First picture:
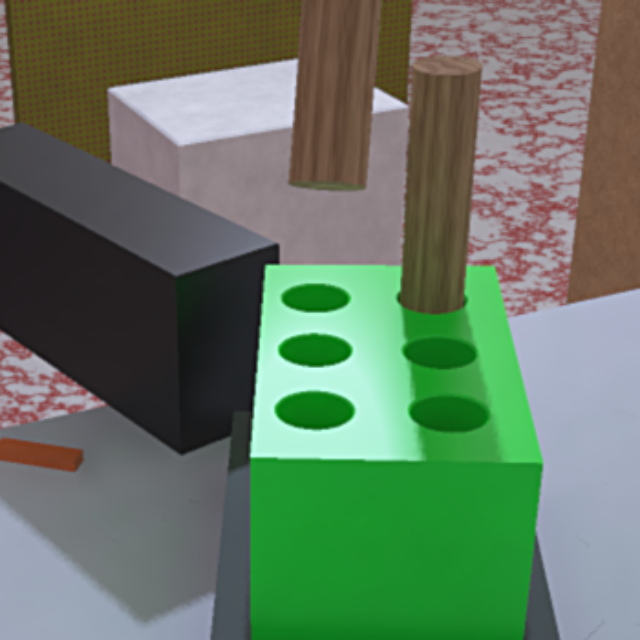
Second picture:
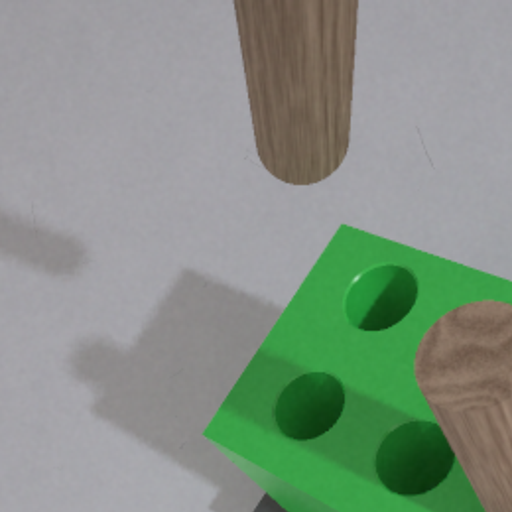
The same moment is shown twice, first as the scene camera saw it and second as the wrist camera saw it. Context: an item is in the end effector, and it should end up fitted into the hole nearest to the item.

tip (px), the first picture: (327, 186)
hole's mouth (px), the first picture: (314, 409)
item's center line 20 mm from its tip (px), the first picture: (333, 102)
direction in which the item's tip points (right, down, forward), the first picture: [-0.07, 1.00, 0.06]
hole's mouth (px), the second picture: (379, 296)
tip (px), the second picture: (302, 138)
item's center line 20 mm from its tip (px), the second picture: (299, 80)
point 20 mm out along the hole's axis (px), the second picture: (355, 249)
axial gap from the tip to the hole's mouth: 59.8 mm
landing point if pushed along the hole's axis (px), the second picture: (388, 306)
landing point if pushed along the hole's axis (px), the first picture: (321, 402)

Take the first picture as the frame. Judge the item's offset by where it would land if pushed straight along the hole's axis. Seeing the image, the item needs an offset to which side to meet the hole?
The left

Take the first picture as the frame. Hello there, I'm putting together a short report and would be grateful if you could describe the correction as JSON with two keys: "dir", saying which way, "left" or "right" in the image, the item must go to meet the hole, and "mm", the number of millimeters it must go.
{"dir": "left", "mm": 1.7}

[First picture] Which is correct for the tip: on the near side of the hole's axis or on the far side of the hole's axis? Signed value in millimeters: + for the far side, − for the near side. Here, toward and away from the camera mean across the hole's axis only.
+4.3

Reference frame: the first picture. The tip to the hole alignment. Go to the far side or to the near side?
near side

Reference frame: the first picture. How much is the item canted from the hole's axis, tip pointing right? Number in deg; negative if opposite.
-3

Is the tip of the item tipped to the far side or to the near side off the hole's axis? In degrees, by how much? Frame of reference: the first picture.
28 degrees to the near side

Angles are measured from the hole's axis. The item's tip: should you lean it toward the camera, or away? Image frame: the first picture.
away

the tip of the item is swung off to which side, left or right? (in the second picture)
left

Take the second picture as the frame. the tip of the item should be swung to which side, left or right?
right
